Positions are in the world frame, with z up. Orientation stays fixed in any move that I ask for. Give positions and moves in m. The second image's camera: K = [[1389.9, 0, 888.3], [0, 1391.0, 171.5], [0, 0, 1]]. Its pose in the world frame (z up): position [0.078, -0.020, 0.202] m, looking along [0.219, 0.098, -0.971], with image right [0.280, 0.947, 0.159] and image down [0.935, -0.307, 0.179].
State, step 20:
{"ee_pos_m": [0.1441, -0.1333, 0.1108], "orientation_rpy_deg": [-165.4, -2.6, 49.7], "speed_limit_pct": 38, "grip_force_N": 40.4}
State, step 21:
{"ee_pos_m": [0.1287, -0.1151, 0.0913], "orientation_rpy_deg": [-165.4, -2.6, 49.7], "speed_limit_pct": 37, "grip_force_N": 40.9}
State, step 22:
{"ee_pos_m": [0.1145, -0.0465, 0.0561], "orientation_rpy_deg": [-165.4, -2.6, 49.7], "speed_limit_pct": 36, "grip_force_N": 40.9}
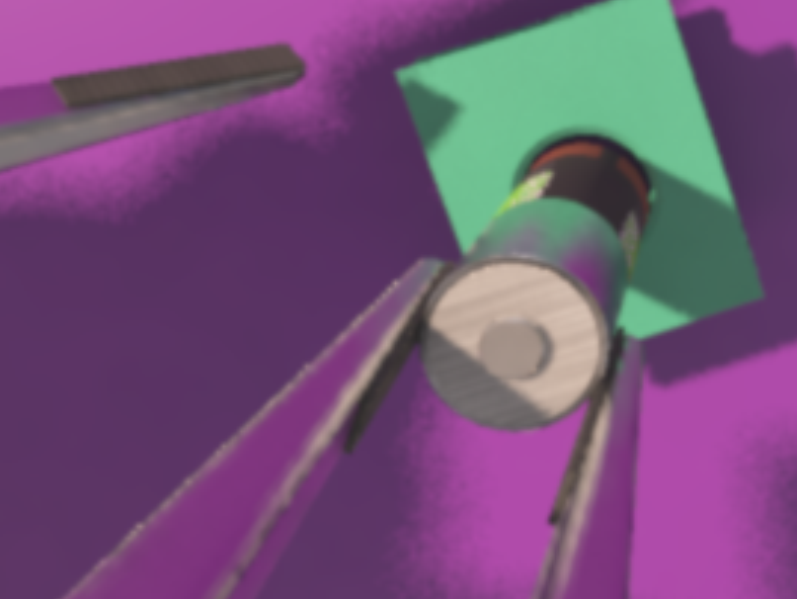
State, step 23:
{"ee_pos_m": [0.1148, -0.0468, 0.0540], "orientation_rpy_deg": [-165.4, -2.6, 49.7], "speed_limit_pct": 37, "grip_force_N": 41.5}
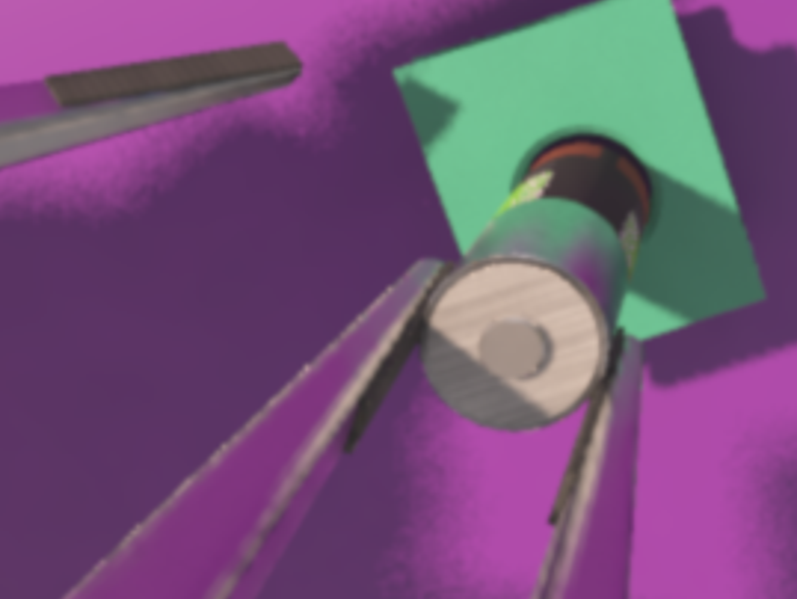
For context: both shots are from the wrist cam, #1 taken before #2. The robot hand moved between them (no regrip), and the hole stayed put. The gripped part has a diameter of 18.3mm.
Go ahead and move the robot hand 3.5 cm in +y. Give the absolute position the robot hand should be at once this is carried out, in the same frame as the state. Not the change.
[0.1148, -0.0118, 0.0540]
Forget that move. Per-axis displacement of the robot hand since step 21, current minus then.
[-0.0139, 0.0683, -0.0373]
